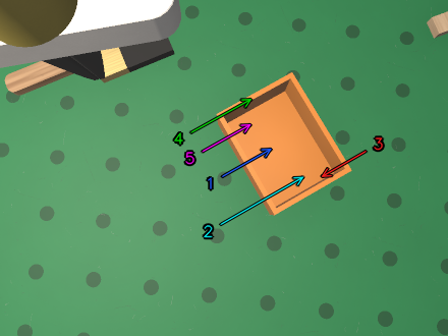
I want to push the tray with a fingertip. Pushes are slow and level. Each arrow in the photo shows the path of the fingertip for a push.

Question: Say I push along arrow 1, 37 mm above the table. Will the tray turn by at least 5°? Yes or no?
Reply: No

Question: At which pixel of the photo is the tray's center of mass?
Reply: (280, 146)
